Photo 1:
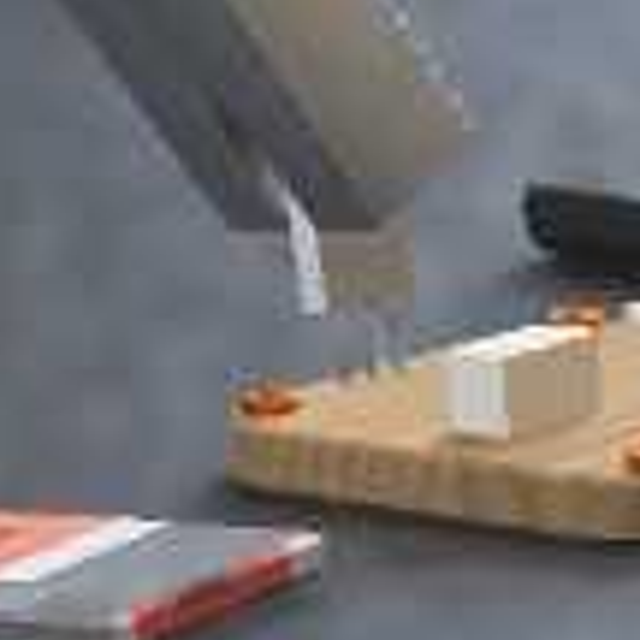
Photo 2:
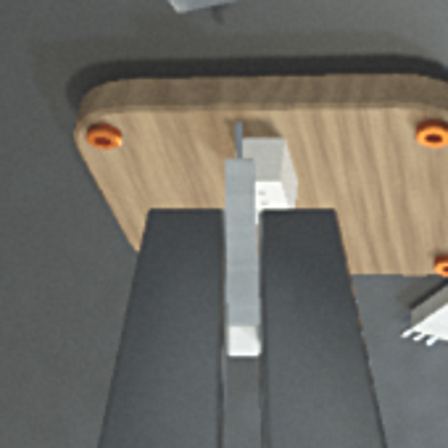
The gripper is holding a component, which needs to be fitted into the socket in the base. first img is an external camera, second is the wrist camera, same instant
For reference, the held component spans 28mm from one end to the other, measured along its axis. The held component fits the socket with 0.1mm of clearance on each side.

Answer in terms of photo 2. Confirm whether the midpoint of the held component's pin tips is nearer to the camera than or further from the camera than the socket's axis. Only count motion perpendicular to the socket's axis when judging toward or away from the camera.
nearer
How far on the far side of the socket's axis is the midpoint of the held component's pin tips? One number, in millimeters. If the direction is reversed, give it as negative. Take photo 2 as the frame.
-16.9
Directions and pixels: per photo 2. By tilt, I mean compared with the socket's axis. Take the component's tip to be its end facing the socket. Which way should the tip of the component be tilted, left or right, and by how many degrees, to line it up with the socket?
Right, 7 degrees
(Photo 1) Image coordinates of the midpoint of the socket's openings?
(522, 340)
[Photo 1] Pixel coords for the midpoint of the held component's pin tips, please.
(372, 378)
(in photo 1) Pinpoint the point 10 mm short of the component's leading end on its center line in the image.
(353, 257)
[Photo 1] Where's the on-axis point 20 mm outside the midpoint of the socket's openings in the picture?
(506, 102)
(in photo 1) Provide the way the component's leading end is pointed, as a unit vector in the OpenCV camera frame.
[0.16, 0.98, 0.10]
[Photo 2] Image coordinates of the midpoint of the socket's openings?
(264, 203)
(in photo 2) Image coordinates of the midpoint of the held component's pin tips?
(239, 135)
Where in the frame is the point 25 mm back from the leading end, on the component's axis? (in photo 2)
(243, 320)
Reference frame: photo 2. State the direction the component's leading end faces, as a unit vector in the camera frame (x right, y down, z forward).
[-0.02, -0.84, 0.54]
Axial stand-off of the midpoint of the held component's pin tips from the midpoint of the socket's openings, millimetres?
0.2 mm
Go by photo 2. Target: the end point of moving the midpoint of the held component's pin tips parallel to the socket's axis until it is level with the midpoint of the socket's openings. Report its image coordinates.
(239, 134)
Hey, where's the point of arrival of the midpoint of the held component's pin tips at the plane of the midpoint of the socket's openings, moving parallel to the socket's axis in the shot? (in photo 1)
(372, 381)
